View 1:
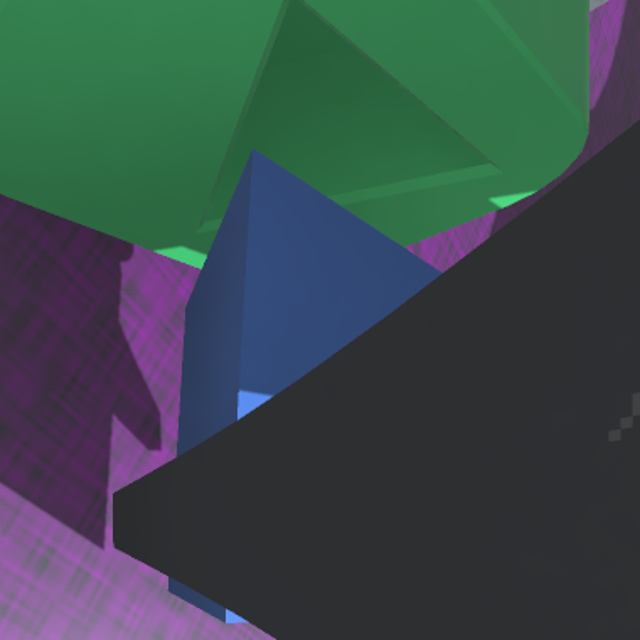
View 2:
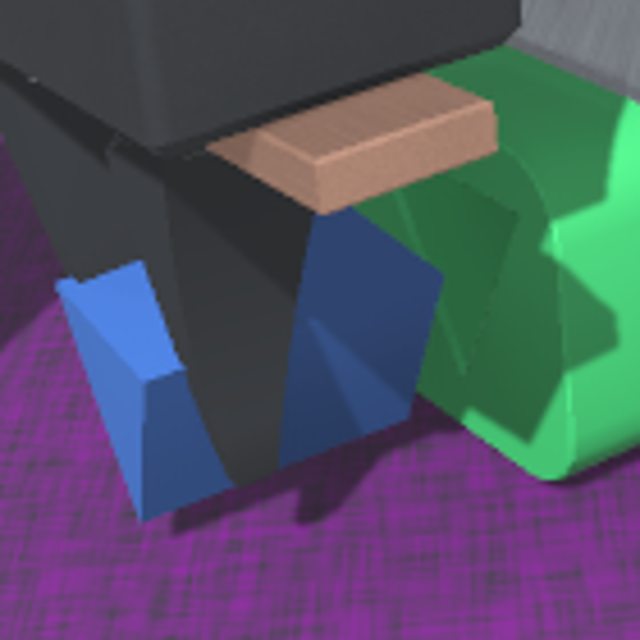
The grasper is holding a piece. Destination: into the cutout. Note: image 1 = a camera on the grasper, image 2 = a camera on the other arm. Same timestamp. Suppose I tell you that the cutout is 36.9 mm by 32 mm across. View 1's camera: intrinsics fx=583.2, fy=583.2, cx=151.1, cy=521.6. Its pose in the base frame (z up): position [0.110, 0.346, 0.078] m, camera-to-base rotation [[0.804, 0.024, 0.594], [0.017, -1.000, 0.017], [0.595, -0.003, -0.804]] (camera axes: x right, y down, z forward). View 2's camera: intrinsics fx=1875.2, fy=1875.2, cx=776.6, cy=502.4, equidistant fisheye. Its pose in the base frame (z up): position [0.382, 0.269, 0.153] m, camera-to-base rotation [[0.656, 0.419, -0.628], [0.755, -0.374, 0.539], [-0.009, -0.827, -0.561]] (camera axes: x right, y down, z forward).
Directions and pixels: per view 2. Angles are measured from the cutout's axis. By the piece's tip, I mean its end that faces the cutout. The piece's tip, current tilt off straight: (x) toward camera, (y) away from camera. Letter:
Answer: x
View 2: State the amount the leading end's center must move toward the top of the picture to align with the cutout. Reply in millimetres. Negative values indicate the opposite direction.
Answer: 4.2
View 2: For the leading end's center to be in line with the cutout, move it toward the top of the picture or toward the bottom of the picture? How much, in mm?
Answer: Up, 4.2 mm
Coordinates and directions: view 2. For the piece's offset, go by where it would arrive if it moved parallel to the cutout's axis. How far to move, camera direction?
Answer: 2.2 mm toward the camera.
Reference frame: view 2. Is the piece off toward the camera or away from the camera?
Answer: away from the camera
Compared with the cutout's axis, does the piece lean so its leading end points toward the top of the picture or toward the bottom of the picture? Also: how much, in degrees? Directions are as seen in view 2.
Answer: Down, 1°
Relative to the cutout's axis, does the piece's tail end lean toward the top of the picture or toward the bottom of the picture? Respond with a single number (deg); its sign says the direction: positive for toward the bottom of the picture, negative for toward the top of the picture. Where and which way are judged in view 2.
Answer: -1
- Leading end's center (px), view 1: (292, 257)
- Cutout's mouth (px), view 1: (324, 155)
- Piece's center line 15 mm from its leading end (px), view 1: (286, 374)
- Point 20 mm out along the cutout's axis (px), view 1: (321, 322)
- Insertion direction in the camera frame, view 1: [0.02, -1.00, 0.02]
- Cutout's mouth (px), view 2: (448, 243)
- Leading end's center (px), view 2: (391, 295)
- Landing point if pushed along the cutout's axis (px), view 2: (452, 272)
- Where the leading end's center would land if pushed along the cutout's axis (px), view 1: (293, 175)
